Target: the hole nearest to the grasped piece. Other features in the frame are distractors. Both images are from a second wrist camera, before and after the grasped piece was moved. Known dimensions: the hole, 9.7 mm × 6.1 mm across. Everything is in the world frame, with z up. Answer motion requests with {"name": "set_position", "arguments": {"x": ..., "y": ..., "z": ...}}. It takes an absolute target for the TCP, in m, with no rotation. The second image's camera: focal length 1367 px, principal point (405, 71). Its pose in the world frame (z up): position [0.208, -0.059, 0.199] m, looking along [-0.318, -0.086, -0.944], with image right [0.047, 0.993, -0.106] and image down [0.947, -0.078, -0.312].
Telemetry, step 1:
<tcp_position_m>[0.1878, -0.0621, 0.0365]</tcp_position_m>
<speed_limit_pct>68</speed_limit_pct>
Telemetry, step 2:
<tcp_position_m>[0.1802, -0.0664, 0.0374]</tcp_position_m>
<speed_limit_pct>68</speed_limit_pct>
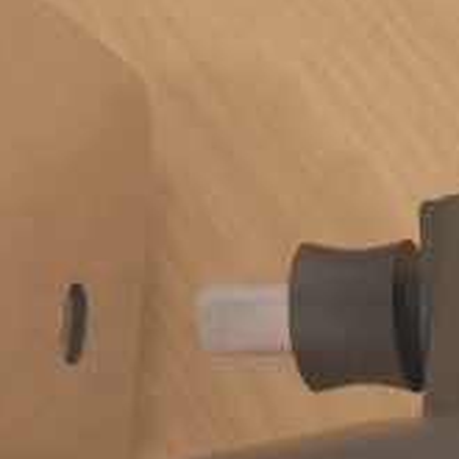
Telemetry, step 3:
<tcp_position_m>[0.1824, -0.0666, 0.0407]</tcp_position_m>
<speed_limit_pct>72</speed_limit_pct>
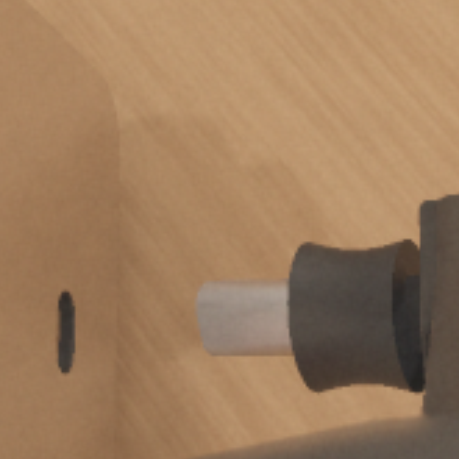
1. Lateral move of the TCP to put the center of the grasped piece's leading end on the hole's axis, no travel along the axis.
{"name": "set_position", "arguments": {"x": 0.1825, "y": -0.0666, "z": 0.0377}}
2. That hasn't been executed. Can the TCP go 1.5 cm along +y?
{"name": "set_position", "arguments": {"x": 0.1824, "y": -0.0516, "z": 0.0407}}
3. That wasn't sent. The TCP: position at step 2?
[0.1802, -0.0664, 0.0374]
